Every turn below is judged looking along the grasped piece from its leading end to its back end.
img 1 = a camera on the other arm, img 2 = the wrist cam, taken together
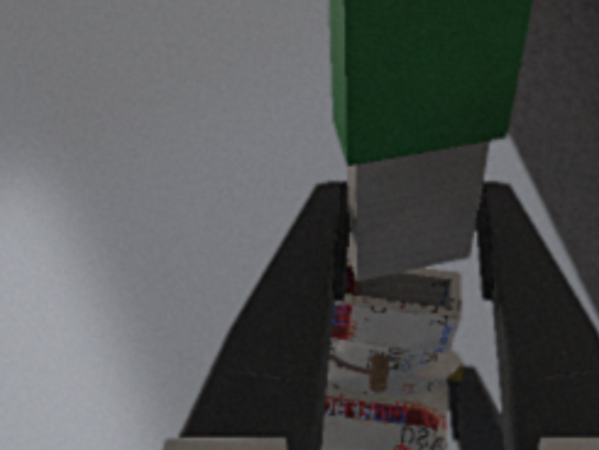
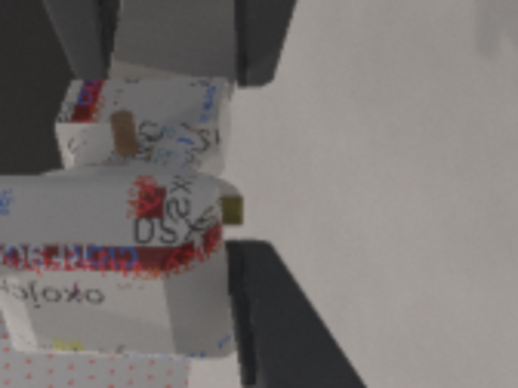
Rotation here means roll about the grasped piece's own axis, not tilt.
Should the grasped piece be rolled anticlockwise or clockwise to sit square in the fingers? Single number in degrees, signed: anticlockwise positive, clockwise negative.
9.4
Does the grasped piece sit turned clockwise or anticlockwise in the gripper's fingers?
Clockwise
